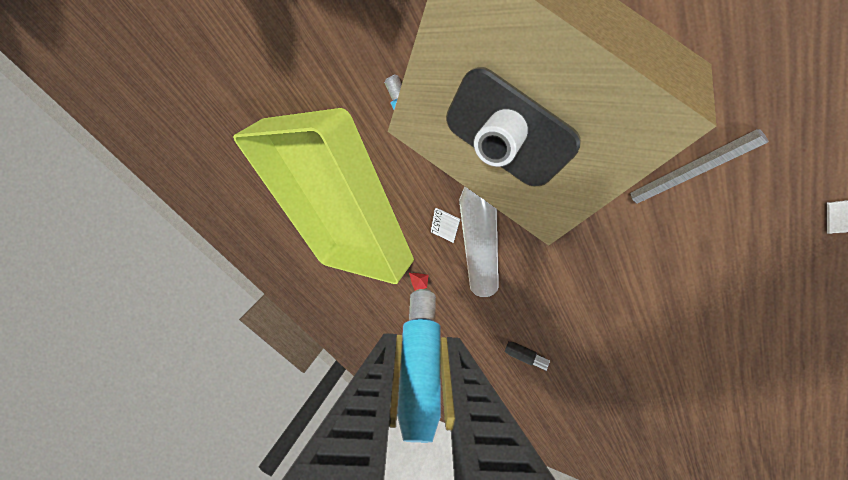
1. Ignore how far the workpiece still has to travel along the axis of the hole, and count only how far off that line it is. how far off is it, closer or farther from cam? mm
farther, 38.6 mm
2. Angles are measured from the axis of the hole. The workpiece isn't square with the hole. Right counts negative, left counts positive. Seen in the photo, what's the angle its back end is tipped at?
-27.2°
